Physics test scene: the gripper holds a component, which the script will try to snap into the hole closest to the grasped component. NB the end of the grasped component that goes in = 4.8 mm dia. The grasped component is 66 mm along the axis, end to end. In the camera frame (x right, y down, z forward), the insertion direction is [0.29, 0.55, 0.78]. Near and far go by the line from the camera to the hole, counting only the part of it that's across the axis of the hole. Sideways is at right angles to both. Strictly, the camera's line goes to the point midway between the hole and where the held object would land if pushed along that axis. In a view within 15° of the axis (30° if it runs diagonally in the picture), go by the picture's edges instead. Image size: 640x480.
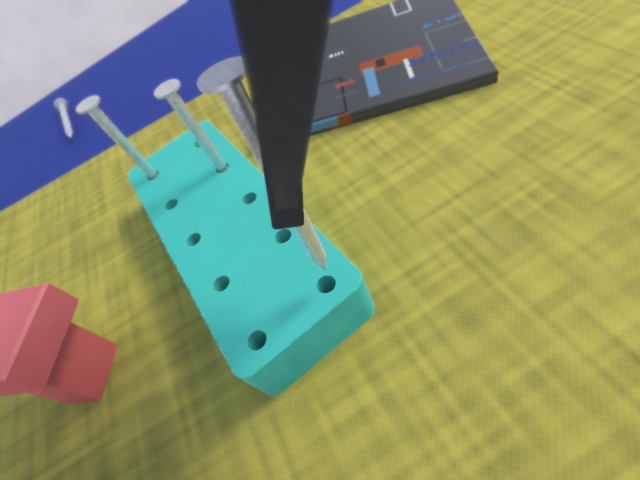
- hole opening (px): [326, 284]
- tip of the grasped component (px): [325, 269]
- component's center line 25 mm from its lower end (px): [298, 216]
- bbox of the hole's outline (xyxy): [316, 275, 335, 293]
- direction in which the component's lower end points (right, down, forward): [0.30, 0.61, 0.73]
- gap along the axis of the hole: 9 mm
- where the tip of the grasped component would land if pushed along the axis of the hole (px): [332, 282]

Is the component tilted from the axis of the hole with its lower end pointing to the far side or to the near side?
near side

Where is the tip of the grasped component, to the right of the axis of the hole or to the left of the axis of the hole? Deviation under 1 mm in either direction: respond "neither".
right
